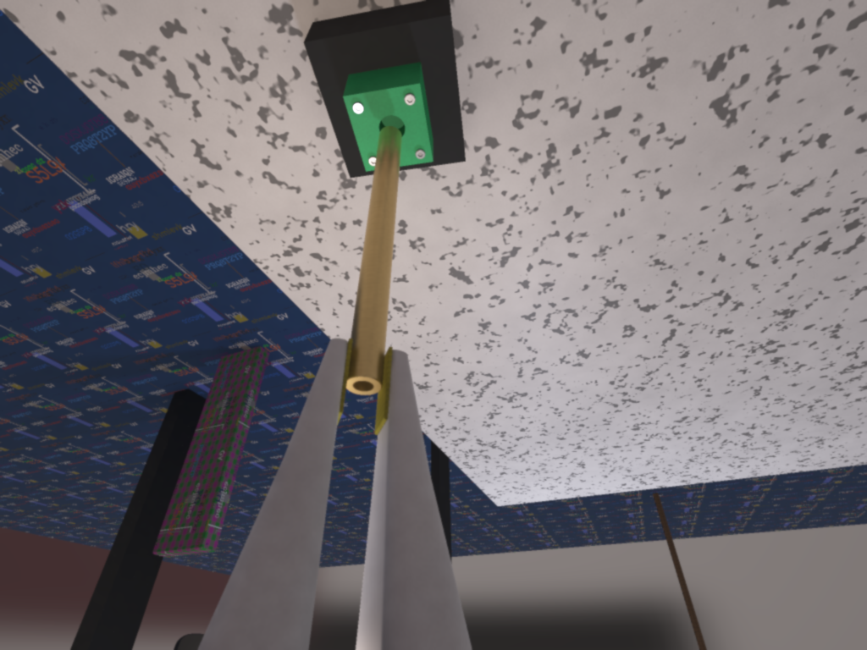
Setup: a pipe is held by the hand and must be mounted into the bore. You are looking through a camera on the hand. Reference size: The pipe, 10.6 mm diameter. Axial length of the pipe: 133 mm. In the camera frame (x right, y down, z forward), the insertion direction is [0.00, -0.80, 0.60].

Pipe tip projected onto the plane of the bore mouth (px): (391, 129)
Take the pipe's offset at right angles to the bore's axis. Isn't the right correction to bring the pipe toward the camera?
Yes
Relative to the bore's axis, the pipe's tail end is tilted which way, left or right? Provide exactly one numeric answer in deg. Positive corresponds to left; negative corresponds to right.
0
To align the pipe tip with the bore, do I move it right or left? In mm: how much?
Right, 0.3 mm
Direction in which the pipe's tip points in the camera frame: [0.00, -0.80, 0.61]
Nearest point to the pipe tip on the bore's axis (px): (391, 135)
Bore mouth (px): (392, 128)
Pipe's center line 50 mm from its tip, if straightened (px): (383, 203)
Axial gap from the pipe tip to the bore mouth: 6.5 mm
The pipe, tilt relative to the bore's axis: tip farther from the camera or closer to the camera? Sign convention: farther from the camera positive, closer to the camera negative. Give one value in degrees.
0
